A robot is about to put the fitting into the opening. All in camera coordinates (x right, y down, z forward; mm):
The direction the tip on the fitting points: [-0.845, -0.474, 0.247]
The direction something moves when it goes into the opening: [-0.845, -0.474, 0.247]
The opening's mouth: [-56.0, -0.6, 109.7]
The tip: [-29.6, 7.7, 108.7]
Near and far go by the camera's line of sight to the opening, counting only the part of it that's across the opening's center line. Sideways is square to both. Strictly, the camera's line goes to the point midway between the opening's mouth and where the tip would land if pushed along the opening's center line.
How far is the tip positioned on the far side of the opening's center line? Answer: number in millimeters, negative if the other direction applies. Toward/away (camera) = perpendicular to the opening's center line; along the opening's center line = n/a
4
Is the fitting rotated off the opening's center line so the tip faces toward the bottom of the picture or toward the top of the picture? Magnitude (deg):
0°
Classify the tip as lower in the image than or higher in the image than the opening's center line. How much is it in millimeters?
Higher, 7 mm
